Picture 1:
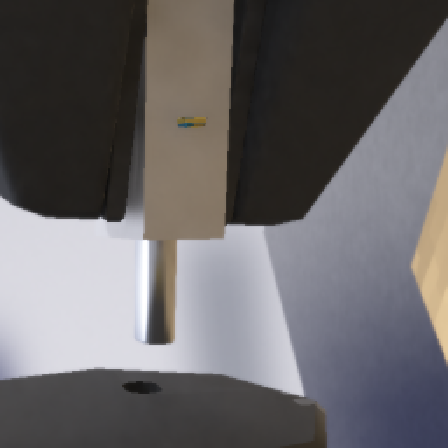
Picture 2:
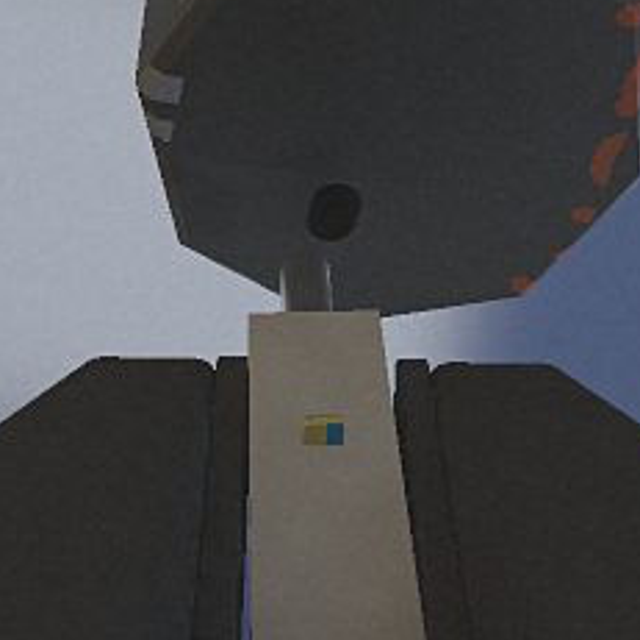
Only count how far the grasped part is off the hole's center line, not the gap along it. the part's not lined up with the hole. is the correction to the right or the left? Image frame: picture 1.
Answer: to the left
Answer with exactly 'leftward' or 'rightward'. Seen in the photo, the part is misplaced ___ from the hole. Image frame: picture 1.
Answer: rightward
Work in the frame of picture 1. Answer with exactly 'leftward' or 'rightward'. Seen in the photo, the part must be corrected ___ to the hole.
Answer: leftward
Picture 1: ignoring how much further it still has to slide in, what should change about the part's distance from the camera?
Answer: make it closer
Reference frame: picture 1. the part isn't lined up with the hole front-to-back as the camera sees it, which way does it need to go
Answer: forward, toward the camera
